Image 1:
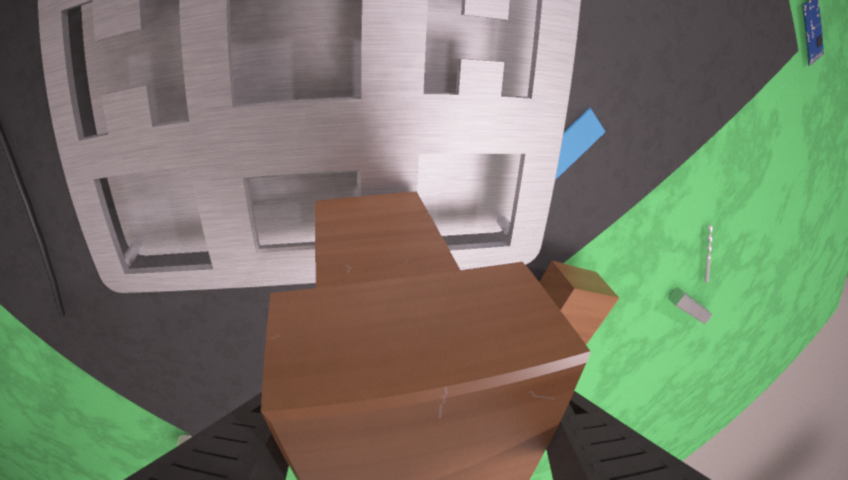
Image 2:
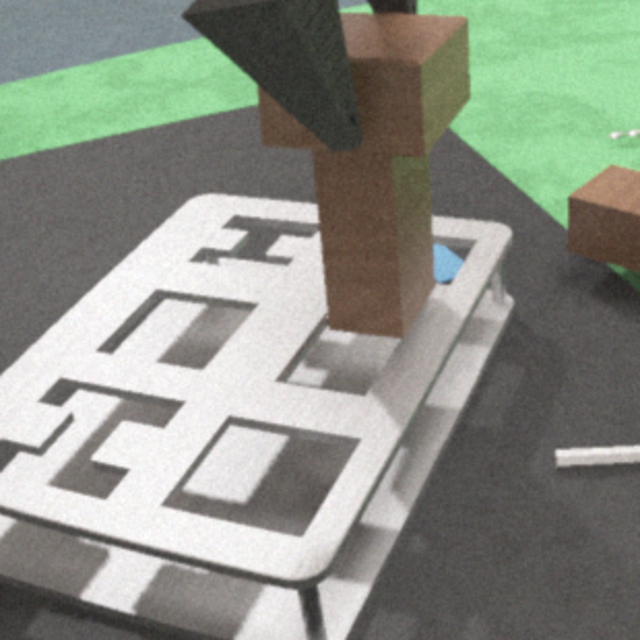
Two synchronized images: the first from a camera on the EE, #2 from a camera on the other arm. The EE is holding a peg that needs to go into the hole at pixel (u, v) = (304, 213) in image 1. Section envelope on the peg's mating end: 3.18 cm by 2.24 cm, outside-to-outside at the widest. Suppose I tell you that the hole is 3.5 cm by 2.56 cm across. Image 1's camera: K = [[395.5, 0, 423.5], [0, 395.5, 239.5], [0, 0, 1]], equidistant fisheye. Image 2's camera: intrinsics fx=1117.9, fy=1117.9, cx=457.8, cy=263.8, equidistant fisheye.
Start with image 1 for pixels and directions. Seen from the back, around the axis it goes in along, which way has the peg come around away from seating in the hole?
Counterclockwise

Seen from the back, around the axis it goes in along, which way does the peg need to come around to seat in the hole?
Clockwise

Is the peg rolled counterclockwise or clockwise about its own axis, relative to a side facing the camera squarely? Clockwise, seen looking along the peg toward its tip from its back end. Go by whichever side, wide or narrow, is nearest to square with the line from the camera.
clockwise

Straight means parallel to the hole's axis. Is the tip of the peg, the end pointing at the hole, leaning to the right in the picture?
No

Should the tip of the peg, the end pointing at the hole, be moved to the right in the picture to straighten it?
Yes

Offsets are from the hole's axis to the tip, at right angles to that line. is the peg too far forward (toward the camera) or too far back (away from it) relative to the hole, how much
too far back, 3.8 mm

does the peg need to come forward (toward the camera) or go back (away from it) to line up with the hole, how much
forward, 3.8 mm

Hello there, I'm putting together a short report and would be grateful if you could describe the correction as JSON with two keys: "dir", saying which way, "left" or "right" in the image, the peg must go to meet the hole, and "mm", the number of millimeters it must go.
{"dir": "left", "mm": 20.5}

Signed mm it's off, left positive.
-20.5 mm

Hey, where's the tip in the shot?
[368, 227]

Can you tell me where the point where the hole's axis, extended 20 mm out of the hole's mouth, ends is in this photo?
[300, 245]

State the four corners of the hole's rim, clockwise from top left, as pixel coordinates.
[246, 180], [357, 172], [359, 243], [258, 250]

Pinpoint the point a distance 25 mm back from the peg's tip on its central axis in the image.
[379, 271]

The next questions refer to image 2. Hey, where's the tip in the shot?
[383, 307]

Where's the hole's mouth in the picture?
[344, 352]

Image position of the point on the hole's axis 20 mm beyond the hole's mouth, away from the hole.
[337, 291]

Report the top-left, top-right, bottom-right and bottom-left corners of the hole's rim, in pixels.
[327, 314], [407, 325], [364, 394], [278, 380]

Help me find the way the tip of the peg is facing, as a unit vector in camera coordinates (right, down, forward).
[0.03, 0.89, 0.46]

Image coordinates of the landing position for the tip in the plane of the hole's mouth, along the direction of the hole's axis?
[384, 317]

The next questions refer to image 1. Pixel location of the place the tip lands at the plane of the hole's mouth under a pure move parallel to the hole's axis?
[367, 222]

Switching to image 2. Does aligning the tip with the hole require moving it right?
no

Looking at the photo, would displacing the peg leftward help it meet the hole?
Yes
